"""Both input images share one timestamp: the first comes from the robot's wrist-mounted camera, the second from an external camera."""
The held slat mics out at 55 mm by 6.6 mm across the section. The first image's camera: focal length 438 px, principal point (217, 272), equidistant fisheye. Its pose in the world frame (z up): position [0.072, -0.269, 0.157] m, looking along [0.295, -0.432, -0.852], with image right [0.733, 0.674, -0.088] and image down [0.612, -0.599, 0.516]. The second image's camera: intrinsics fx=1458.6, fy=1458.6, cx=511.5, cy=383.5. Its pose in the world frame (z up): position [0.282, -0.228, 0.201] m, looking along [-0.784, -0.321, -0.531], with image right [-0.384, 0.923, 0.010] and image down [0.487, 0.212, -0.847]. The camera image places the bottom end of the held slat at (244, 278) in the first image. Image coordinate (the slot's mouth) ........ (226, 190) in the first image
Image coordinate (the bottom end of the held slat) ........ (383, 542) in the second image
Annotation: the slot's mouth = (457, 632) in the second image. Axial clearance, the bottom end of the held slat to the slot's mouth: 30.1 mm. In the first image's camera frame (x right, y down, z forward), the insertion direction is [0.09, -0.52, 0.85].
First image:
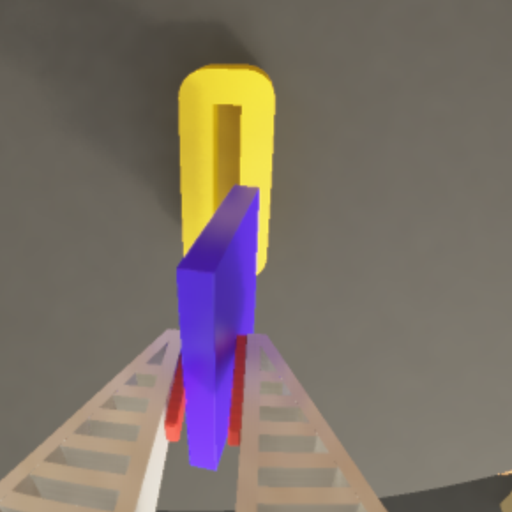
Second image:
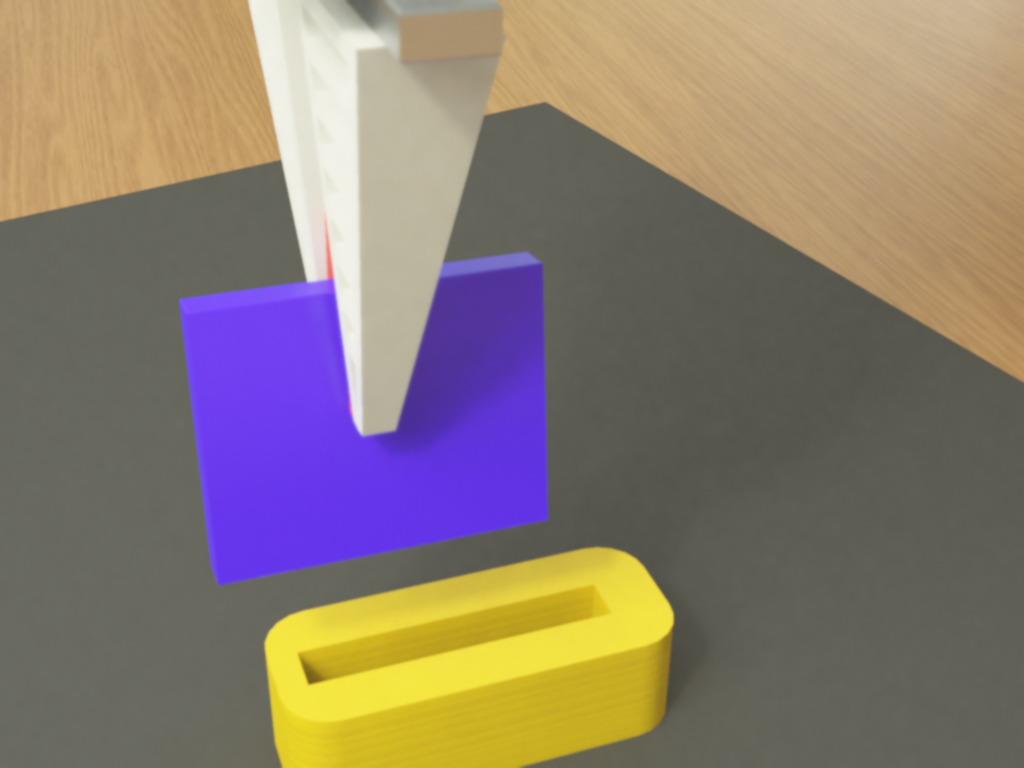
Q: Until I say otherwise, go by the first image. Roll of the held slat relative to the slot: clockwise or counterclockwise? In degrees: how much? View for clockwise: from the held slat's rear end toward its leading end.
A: counterclockwise, 1 degree
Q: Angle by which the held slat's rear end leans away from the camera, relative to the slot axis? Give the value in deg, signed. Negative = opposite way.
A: 0
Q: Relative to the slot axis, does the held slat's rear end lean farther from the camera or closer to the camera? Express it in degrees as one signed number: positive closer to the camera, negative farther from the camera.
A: 0
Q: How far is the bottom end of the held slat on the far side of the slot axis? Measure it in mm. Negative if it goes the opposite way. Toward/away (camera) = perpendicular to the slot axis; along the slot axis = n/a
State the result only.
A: +14
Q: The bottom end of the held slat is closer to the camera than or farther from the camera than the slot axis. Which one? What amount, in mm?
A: farther, 14 mm
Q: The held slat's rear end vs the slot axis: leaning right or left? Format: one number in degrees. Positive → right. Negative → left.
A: -9
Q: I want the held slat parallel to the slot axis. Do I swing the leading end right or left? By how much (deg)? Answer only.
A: left, 9 degrees
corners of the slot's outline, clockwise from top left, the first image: (212, 104), (241, 104), (237, 266), (213, 265)
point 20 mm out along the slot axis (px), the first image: (221, 215)
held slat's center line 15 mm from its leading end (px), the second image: (378, 460)
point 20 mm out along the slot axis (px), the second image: (456, 545)
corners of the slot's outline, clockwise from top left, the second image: (296, 652), (593, 584), (612, 613), (308, 685)
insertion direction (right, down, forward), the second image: [-0.01, 0.85, 0.53]
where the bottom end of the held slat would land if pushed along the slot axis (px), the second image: (389, 679)
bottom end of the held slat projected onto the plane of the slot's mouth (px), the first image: (247, 232)
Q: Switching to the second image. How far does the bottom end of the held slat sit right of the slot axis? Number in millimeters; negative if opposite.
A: -12
